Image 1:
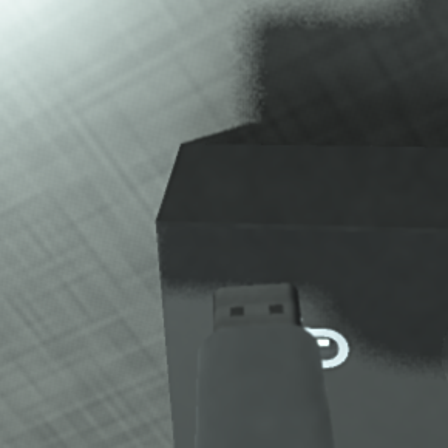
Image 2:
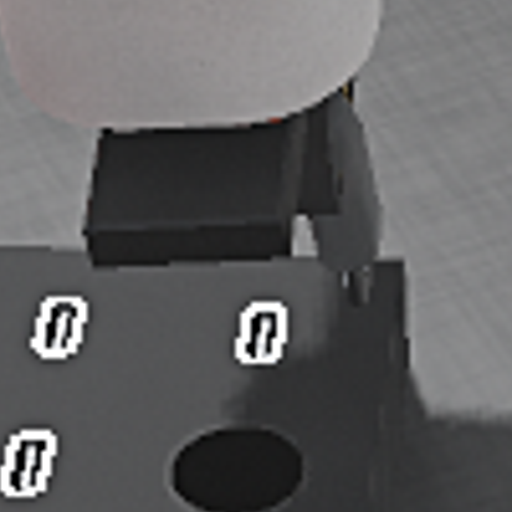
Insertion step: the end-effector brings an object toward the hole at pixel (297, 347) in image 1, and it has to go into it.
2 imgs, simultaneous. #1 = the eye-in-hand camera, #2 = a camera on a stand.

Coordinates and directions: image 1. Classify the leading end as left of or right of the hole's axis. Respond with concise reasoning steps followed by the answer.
Leading end at [255, 293], hole at [297, 347]
Gap along the axis ≈ 5.2 mm
Pushed straight in, it lands at [259, 258]
Its miss has a component of 43.5 px left
Scale that way ≈ 9.46 px/mm
Offset = 43.5 / 9.46 = 4.6 mm
Final answer: Left
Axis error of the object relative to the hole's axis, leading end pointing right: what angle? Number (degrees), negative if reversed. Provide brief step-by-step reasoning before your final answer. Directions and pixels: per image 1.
Leading end at [255, 293]
10 mm back along its center line: [261, 382]
If it were straight, that would be at [247, 373]
The difference has a component of 14.0 px right
At about 11.7 px/mm, that's 14.0 / 11.7 = 1.2 mm
Its tail end leans asin(1.2 / 10) = 7° that way, so its leading end points left
Final answer: -7
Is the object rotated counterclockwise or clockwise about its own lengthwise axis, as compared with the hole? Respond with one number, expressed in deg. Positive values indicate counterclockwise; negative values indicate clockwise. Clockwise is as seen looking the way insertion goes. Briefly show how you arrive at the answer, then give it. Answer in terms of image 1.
Across its leading end, its midline runs from [213, 295] to [297, 290]
Matched to the hole, that would run from [213, 295] to [297, 291]
So it's rolled about 1° counterclockwise
Final answer: 1
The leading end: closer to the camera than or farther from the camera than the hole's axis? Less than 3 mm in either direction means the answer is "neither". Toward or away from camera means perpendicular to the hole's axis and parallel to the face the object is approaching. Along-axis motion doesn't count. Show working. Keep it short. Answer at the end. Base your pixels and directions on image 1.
Image 1: leading end at [255, 293], hole at [297, 347]
Image 2: leading end at [360, 281], hole at [262, 333]
Let g be the gap along the axis, d the offset away from image 1's camera, and s the offset to the right in image 1
s ≈ -4.6 mm
In image 1 it looks -4.5 mm out along the axis: 0.68 g + 0.73 d + 0.03 s = -4.5
In image 2 it looks 11.6 mm across the axis (right is positive): -0.97 d - 0.23 s = 11.6
Solving: g = 5.3 mm, d = -10.9 mm
Final answer: Closer
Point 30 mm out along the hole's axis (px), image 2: [248, 130]
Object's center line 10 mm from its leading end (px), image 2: [346, 221]
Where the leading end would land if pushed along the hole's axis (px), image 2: [361, 315]
